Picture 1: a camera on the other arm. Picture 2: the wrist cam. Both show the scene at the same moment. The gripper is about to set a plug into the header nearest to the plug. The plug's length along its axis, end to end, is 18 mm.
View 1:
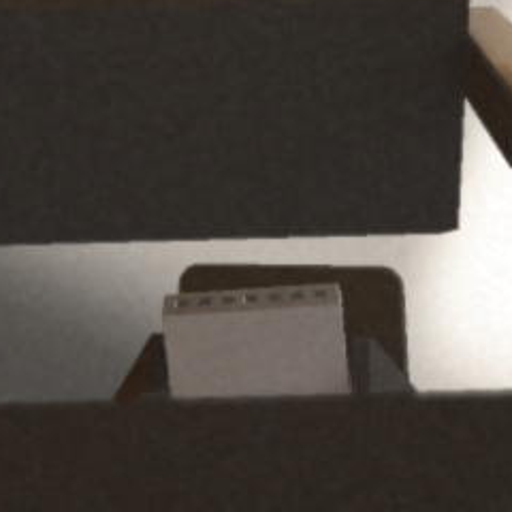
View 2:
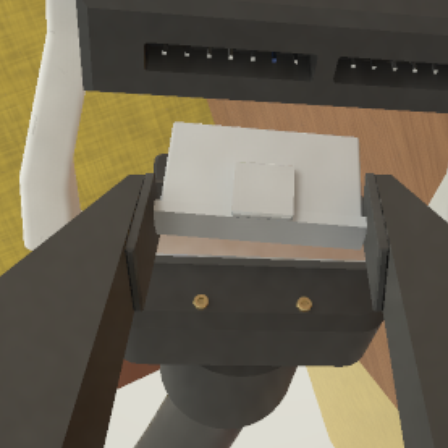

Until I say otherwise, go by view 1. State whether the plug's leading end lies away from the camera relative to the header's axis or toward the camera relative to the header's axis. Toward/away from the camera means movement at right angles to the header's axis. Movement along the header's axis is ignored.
Toward

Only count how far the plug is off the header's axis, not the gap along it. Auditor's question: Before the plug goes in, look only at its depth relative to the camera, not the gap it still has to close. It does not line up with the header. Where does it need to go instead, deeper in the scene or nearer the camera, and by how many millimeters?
Deeper in the scene, 2 mm

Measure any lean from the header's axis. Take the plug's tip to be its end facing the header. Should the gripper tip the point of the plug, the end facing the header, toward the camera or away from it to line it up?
Toward the camera

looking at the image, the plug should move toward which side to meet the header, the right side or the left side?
the right side

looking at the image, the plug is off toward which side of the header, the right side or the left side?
the left side

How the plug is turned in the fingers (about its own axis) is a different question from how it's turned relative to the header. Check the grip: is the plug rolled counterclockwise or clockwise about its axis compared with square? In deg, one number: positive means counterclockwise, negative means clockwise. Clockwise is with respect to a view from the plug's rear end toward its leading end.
-5.1

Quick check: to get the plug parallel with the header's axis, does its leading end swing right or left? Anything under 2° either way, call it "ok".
Right

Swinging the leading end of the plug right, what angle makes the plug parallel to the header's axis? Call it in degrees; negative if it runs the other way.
4.7

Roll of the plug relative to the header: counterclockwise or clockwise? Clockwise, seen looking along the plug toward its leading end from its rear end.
Counterclockwise
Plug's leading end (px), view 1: (251, 298)
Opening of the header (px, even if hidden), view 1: (283, 205)
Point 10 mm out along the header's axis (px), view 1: (284, 253)
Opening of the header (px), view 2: (231, 62)
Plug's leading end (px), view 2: (265, 140)
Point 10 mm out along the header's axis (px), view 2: (231, 99)
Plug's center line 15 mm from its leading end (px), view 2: (261, 212)
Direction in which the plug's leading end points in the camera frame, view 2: [0.04, -0.78, 0.62]
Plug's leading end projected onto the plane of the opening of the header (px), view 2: (262, 72)
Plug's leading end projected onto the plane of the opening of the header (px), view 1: (249, 212)
